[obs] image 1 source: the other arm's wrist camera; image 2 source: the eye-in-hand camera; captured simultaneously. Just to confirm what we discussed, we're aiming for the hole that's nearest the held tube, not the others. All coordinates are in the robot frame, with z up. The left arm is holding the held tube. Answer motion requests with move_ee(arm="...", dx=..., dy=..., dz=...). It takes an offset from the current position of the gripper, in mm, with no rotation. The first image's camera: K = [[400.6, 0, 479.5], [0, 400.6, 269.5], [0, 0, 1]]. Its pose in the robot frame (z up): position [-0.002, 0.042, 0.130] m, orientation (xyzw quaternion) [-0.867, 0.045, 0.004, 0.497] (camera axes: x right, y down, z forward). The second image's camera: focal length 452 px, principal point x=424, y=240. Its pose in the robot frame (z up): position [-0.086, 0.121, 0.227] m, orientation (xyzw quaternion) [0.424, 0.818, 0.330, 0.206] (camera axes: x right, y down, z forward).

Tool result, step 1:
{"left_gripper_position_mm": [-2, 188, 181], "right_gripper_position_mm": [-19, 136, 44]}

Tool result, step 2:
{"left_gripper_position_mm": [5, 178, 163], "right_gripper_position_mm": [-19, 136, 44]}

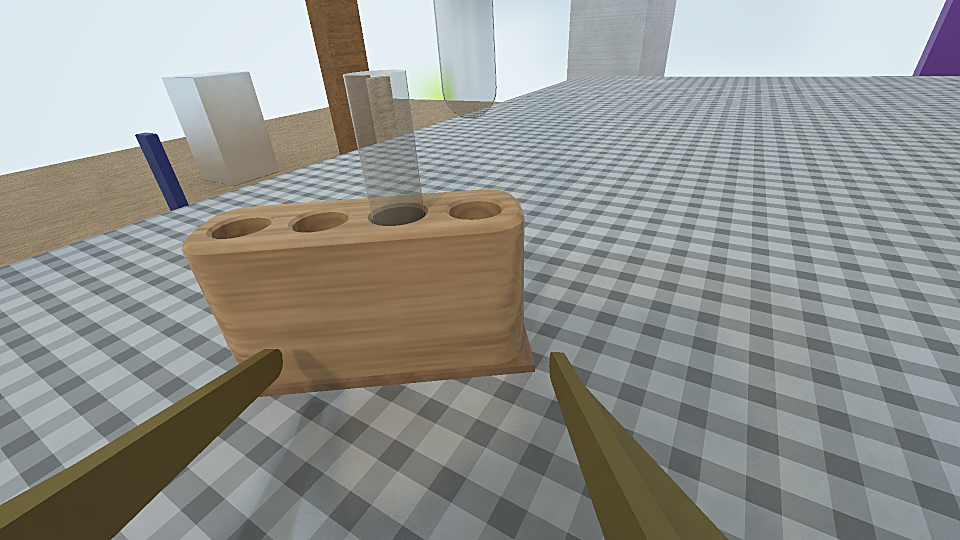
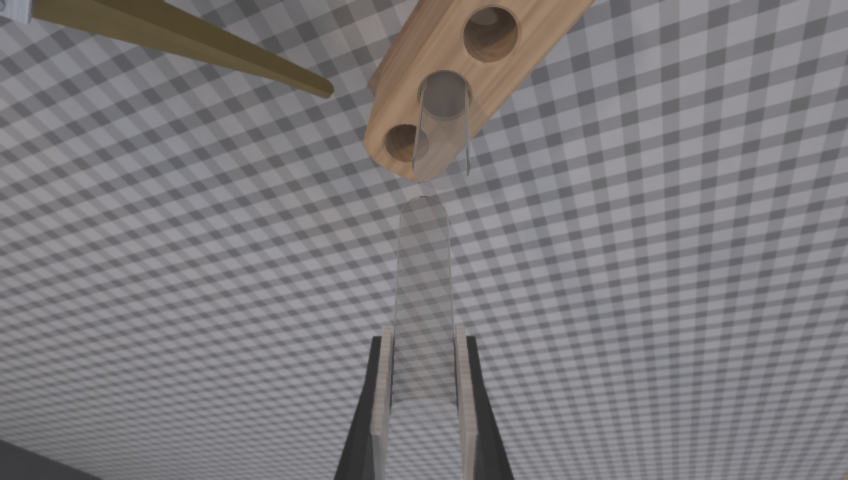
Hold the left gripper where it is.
move_ee(arm="left", dx=0, dy=0, dz=0)
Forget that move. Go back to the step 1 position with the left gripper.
move_ee(arm="left", dx=-7, dy=10, dz=18)
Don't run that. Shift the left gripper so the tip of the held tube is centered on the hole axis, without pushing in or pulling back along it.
move_ee(arm="left", dx=-1, dy=-10, dz=0)
